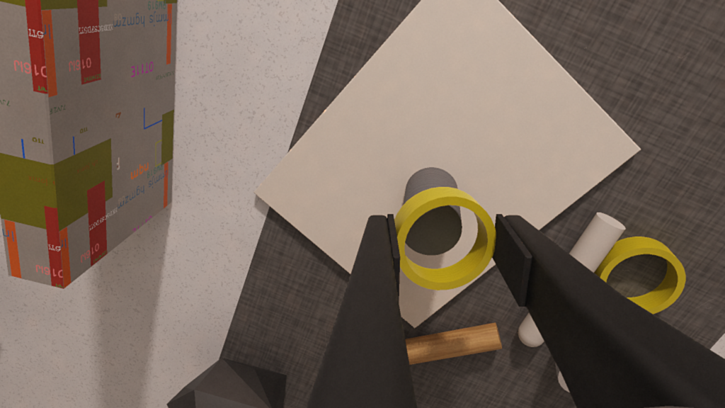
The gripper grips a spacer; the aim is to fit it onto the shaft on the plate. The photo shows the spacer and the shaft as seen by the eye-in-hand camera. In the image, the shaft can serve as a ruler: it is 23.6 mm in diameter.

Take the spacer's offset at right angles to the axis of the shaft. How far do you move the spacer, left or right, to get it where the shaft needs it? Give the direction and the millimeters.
2.9 mm left
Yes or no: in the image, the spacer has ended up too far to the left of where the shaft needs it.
No
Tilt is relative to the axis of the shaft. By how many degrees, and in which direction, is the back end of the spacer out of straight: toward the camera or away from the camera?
3°, toward the camera
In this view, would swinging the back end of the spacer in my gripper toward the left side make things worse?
No
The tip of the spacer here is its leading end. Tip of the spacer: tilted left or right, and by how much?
Left by 14°
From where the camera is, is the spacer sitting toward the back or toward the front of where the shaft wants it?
front
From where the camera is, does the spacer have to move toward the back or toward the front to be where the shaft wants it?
back
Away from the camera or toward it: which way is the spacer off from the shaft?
toward
